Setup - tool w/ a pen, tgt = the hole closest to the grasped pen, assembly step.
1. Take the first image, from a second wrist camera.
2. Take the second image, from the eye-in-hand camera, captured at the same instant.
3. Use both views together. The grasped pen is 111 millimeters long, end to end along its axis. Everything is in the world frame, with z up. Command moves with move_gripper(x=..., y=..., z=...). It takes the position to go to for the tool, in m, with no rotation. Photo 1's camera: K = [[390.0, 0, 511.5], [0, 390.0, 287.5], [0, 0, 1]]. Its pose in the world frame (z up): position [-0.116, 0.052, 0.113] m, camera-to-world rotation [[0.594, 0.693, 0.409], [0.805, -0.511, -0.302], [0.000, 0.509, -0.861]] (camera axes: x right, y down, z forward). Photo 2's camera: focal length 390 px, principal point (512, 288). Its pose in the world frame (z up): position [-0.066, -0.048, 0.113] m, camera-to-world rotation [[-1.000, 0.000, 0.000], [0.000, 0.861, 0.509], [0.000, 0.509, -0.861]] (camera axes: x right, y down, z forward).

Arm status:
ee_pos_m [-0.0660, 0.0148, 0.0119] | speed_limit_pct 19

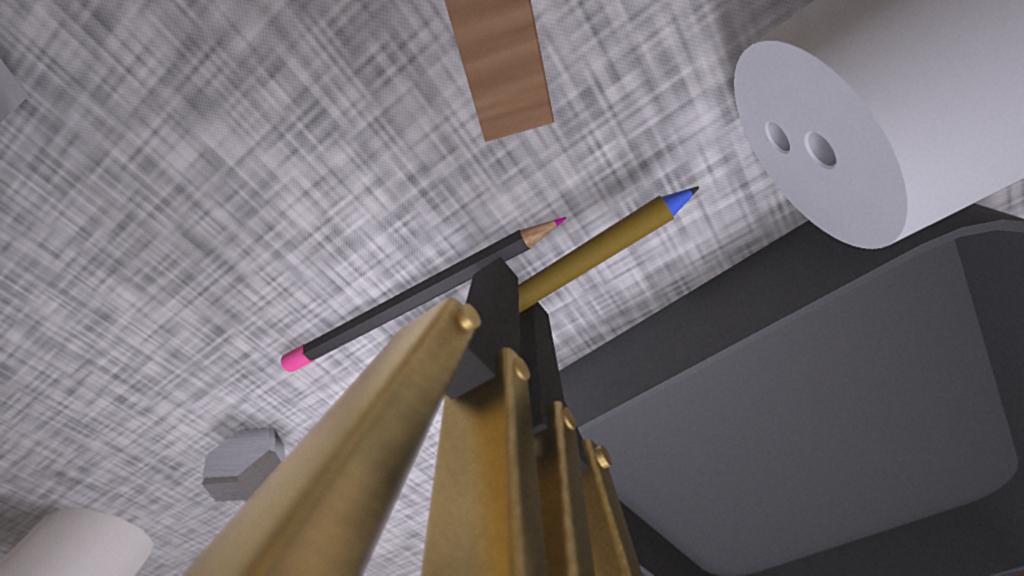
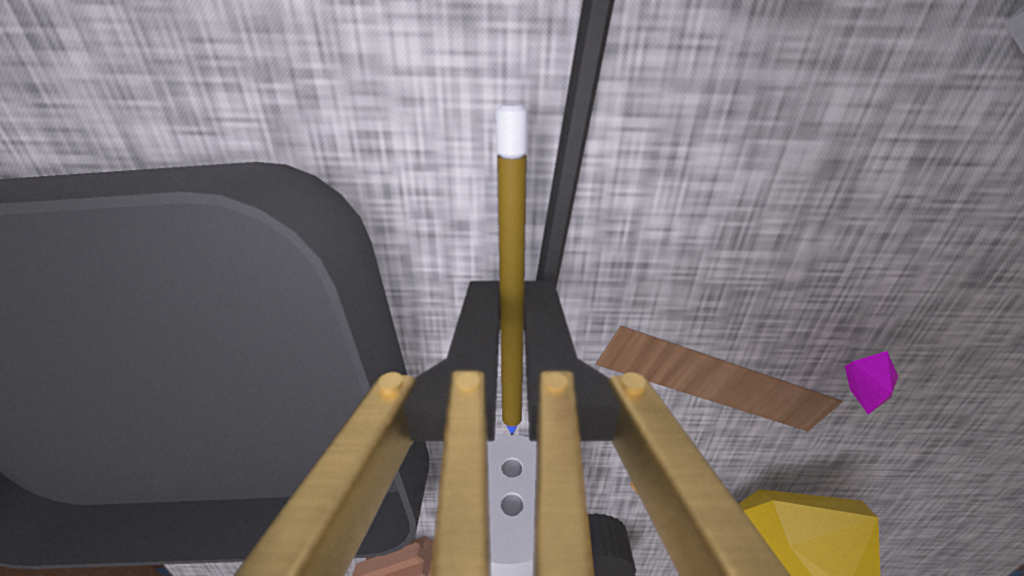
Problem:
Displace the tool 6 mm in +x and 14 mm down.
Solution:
move_gripper(x=-0.0600, y=0.0148, z=-0.0021)
